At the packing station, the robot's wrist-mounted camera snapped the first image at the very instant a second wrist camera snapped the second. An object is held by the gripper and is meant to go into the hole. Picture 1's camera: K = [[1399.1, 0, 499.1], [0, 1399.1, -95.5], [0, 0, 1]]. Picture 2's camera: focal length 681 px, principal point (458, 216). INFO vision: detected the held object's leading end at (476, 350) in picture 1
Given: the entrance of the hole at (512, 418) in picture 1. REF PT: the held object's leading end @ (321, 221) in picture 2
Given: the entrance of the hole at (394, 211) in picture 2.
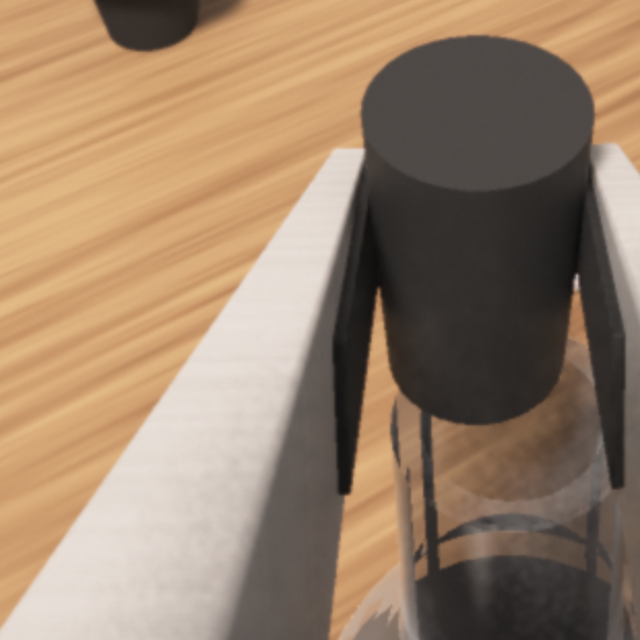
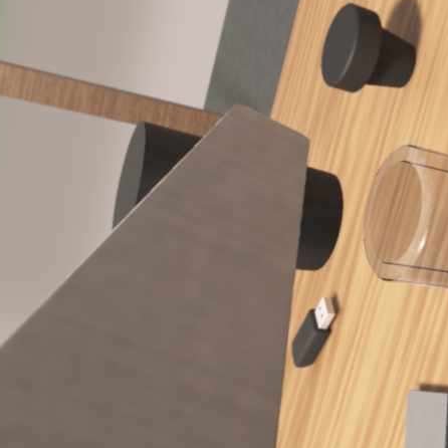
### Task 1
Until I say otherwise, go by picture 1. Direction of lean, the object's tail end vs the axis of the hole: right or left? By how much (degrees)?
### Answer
Right, 1 degree
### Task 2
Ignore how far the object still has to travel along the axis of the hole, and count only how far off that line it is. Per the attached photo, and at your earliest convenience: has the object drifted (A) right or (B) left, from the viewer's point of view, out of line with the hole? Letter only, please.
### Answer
B
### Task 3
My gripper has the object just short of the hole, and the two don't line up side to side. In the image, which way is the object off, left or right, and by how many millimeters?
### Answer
Left, 3.6 mm
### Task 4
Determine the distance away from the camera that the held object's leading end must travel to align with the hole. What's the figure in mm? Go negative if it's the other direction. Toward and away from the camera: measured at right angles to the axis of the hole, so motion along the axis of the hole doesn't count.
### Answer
2.1
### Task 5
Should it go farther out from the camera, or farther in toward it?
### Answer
Farther out from the camera, 2.1 mm.
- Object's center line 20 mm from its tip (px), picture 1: (477, 201)
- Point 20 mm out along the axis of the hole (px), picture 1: (513, 284)
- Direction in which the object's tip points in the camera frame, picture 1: [-0.01, 0.84, 0.54]
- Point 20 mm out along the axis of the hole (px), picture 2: (289, 192)
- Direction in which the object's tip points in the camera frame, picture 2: [0.81, 0.17, 0.55]
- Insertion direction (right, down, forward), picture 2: [0.82, 0.16, 0.54]
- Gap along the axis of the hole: 13.2 mm
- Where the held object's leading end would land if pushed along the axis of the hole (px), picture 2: (387, 232)
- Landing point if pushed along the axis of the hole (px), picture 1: (477, 436)
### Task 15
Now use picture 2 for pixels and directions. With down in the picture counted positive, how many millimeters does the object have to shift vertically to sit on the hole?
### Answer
-4.0 mm
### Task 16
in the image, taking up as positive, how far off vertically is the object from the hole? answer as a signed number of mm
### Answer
-4.0 mm
